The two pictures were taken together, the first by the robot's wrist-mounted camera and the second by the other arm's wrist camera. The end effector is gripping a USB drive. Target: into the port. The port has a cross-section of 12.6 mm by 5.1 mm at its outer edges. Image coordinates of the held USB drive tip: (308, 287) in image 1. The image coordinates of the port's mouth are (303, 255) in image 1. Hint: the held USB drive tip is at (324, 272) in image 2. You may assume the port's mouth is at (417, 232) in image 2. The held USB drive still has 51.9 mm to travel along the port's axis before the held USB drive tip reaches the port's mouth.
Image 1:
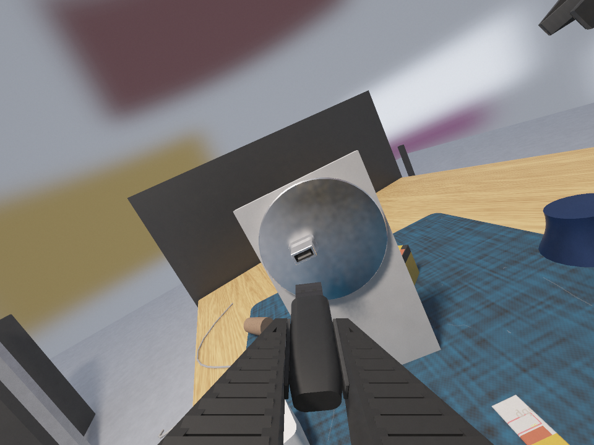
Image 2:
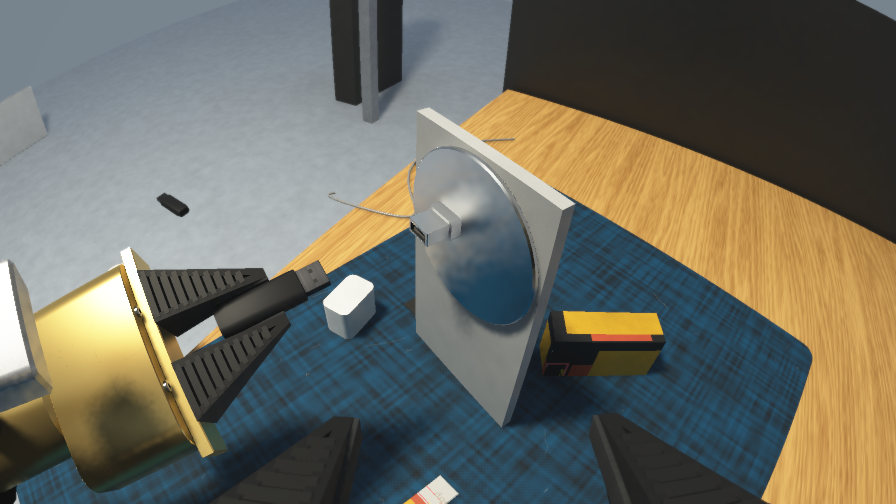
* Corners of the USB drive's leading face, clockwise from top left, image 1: (295, 284), (321, 281), (322, 289), (296, 292)
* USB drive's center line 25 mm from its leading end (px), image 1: (311, 326)
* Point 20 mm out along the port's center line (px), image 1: (304, 267)
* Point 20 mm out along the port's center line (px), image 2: (383, 247)
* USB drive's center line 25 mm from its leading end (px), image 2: (274, 297)
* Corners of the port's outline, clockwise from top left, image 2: (410, 221), (425, 235), (425, 243), (410, 229)
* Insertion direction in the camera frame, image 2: [0.79, -0.38, 0.48]
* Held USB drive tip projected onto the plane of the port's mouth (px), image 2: (421, 230)
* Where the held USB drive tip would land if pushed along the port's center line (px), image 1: (305, 249)
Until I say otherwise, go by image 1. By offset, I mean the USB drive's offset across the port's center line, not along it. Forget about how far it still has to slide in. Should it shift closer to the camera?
No
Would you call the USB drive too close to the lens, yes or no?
Yes
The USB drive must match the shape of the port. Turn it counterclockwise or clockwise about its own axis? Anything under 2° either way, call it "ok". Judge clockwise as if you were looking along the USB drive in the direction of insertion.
Counterclockwise
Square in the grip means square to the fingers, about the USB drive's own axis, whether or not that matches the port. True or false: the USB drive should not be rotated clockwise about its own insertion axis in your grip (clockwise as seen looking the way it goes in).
False
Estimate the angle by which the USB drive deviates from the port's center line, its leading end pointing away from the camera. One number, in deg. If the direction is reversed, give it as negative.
-7
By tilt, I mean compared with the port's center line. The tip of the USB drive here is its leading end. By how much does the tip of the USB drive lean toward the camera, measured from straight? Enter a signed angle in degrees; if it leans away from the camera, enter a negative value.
7°
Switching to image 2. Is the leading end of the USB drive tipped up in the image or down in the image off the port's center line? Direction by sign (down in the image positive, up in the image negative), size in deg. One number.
-2
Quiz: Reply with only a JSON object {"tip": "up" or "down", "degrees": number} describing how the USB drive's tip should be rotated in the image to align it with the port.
{"tip": "down", "degrees": 2}
